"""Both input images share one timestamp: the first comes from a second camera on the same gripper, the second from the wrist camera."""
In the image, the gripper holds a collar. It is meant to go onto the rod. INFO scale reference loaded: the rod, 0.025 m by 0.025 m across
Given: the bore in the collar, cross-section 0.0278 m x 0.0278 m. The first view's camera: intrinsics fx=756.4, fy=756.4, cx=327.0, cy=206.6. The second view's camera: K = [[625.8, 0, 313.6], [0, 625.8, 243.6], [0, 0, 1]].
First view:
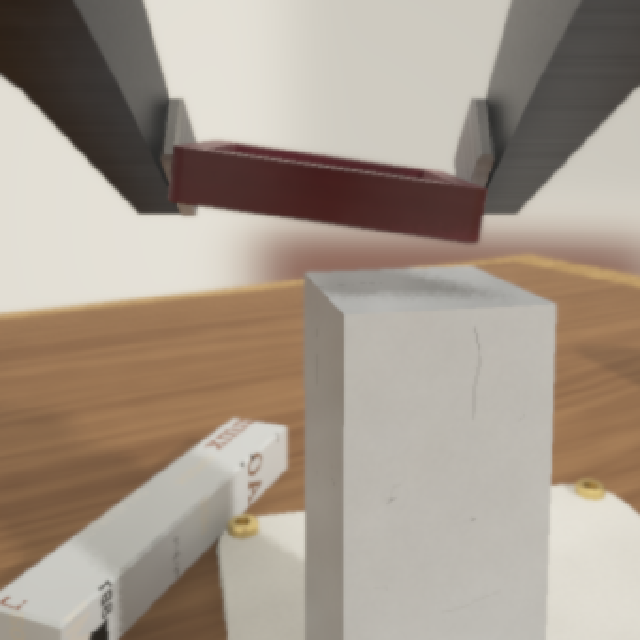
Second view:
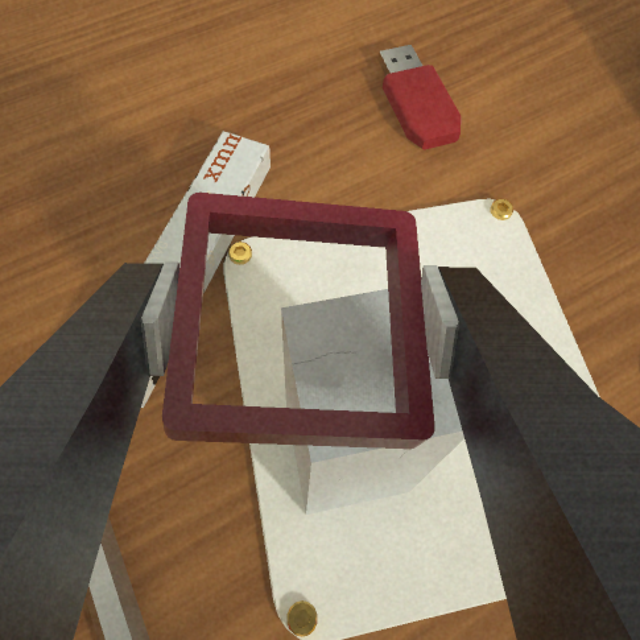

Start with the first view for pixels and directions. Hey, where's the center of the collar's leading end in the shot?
(324, 207)
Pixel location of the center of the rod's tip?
(417, 286)
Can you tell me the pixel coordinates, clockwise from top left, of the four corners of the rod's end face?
(304, 272), (471, 266), (556, 304), (344, 314)
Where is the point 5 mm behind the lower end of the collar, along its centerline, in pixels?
(329, 168)
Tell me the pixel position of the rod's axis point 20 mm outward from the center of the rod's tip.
(419, 128)
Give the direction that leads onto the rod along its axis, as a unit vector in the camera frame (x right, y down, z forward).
[0.00, 0.99, 0.10]
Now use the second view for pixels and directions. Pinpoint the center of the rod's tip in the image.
(373, 365)
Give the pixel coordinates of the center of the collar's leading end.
(297, 323)
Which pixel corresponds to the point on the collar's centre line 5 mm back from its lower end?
(302, 310)
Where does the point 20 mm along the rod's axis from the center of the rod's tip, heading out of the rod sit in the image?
(389, 314)
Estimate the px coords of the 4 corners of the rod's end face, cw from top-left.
(280, 307), (426, 281), (474, 428), (311, 463)
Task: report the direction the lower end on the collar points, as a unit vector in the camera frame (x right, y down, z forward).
[-0.16, 0.49, 0.86]
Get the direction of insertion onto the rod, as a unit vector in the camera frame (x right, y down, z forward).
[-0.02, 0.50, 0.87]
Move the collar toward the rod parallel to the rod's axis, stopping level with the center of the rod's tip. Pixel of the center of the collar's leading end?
(297, 347)
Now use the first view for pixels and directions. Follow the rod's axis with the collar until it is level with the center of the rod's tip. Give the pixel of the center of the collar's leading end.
(324, 282)
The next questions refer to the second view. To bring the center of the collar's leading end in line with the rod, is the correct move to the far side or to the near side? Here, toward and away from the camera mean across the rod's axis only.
Near side
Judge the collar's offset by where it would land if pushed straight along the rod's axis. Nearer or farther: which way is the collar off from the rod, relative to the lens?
Farther
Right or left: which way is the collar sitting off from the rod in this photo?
left
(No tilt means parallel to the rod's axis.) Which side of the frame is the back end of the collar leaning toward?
Right
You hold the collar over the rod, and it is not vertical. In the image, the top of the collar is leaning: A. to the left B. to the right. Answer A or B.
B
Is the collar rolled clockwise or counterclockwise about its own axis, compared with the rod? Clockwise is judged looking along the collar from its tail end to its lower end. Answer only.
Clockwise
